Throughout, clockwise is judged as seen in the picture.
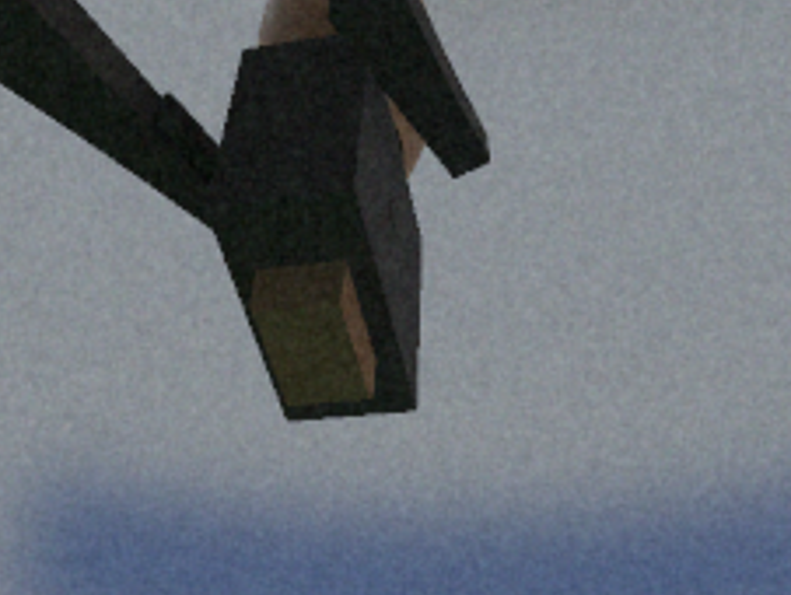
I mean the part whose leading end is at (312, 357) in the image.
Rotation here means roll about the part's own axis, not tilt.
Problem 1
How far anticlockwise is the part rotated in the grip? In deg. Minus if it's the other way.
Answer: -22

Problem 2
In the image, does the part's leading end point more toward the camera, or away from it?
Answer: toward
